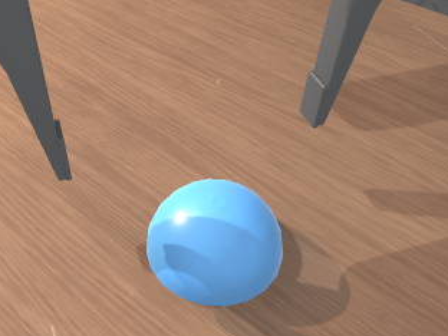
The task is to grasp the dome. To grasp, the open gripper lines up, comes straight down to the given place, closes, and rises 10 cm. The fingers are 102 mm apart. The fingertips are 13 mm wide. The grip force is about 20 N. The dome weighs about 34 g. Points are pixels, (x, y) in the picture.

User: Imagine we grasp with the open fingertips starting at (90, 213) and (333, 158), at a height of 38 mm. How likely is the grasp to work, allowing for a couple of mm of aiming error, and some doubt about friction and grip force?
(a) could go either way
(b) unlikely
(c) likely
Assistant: b
